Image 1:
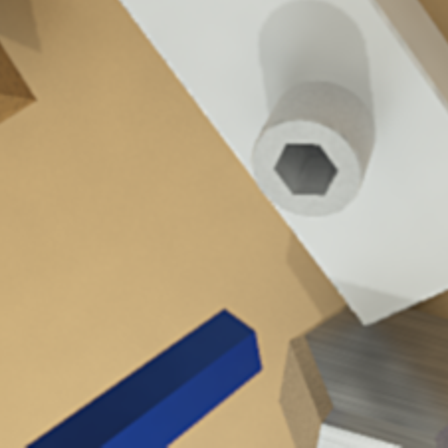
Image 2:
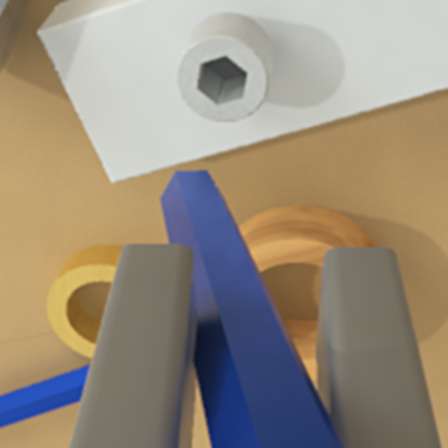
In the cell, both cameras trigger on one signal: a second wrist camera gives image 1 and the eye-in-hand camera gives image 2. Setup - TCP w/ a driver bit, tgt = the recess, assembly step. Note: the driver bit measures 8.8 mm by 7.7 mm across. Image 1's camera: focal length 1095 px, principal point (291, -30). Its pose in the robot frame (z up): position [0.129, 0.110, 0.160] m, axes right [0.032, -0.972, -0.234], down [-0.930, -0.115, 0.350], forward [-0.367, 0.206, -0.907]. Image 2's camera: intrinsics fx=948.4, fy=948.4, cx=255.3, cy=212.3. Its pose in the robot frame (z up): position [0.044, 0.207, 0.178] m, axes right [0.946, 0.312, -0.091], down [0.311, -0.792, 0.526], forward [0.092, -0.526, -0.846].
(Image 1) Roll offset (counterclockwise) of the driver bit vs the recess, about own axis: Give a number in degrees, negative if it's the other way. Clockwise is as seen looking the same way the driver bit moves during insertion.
-21
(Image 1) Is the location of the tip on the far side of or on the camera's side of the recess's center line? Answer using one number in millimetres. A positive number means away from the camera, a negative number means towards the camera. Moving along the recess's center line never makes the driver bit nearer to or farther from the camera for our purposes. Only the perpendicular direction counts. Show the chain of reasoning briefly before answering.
Image 1: tip at (234, 344), recess at (305, 169)
Image 2: tip at (191, 196), recess at (221, 80)
Let g be the gap along the axis, d the offset away from image 1's camera, and s the offset to the right in image 1
s ≈ 0.4 mm
In image 1 it looks 20.4 mm out along the axis: 0.55 g + 0.83 d = 20.4
In image 2 it looks 0.5 mm across the axis (right is positive): -0.94 d - 0.34 s = 0.5
Solving: g = 38.1 mm, d = -0.7 mm
Answer: -0.7
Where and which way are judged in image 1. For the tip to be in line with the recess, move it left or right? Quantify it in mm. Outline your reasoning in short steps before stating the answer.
Tip at (234, 344), recess at (305, 169)
Gap along the axis ≈ 37.9 mm
Pushed straight in, it lands at (309, 166)
Its miss has a component of 2.6 px right
Scale that way ≈ 7.11 px/mm
Offset = 2.6 / 7.11 = 0.4 mm
Answer: 0.4 mm left
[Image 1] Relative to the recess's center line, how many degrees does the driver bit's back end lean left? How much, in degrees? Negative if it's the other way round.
22
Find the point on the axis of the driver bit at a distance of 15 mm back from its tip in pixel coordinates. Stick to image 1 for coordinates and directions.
(143, 412)
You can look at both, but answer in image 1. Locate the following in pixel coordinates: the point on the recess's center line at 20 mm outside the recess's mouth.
(270, 252)
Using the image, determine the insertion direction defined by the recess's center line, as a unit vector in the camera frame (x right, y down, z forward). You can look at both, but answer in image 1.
[0.23, -0.35, 0.91]
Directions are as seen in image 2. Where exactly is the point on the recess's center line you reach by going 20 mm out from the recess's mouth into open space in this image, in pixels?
(206, 133)
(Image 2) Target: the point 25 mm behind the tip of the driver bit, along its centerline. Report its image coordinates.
(209, 247)
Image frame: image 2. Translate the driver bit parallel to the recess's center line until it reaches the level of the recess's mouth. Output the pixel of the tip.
(223, 84)
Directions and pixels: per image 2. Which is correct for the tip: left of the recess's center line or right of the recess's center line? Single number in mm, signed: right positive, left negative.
0.5
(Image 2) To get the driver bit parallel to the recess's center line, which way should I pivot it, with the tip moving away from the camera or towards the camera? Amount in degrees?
20 degrees towards
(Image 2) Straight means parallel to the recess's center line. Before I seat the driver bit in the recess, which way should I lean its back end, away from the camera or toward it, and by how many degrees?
Away from the camera, by 20 degrees.
